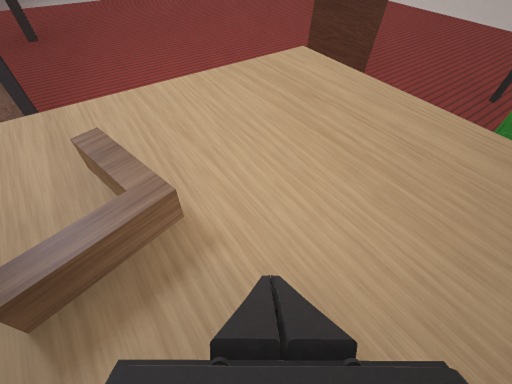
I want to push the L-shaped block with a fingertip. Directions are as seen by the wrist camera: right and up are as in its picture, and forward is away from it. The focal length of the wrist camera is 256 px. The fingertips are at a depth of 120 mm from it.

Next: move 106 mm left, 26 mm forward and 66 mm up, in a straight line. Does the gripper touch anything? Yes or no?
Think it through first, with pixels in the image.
Path of the gripper's tip: [270, 285] to [82, 153]
Height above the table: 14 mm to 35 mm
After 71 mm, a finger hits the L-shaped block at [150, 206].
Answer: Yes

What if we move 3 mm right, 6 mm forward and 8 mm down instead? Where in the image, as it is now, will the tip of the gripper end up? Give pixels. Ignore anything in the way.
[276, 297]

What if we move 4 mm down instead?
[270, 295]

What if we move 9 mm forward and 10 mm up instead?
[269, 258]

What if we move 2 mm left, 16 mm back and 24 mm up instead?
[266, 241]

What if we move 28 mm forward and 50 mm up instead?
[267, 182]

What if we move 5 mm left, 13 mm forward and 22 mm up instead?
[259, 234]
